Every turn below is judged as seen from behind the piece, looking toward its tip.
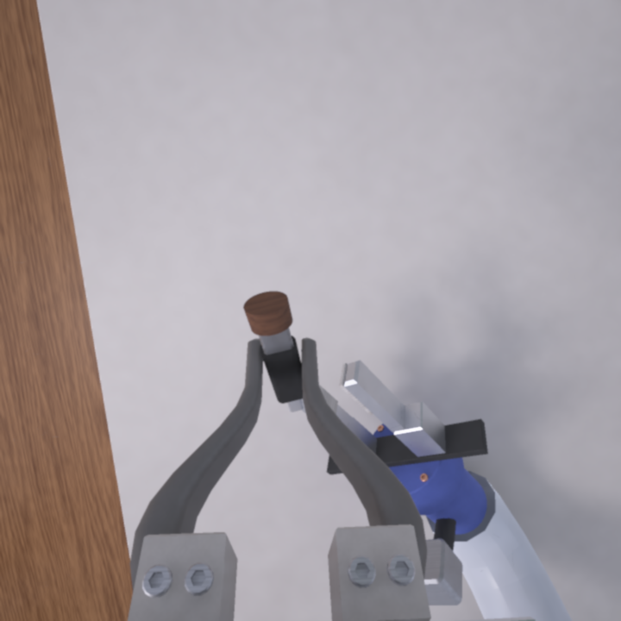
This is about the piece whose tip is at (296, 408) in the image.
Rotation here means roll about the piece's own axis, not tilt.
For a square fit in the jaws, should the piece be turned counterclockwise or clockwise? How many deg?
Clockwise, 10°
